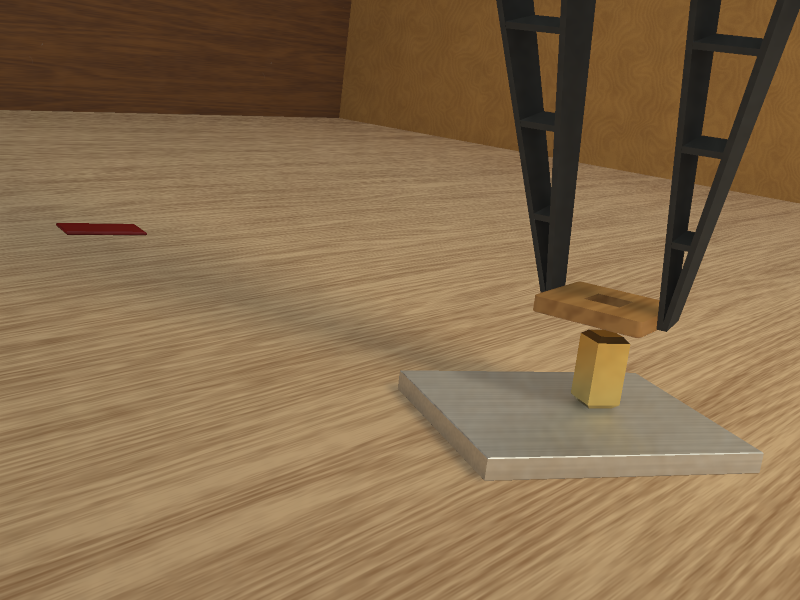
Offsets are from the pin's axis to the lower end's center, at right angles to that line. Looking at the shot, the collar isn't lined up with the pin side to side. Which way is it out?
Left

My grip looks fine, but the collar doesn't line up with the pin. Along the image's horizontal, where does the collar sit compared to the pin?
To the left of it.

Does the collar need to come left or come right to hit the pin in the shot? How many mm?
Right, 1.0 mm
